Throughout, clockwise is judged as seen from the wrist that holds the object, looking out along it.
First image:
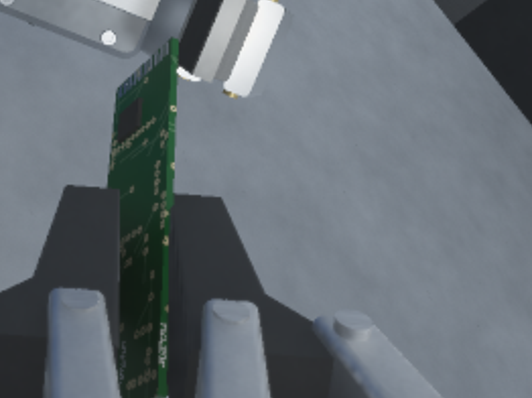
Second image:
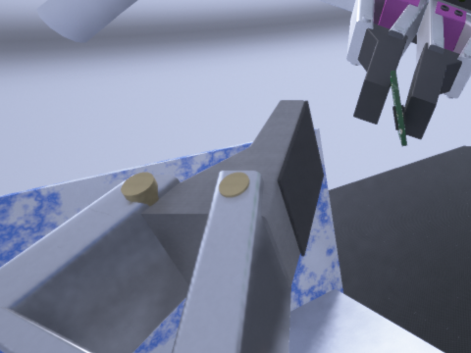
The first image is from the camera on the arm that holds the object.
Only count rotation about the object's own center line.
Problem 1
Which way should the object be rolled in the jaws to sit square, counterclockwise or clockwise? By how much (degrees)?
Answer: 28° counterclockwise
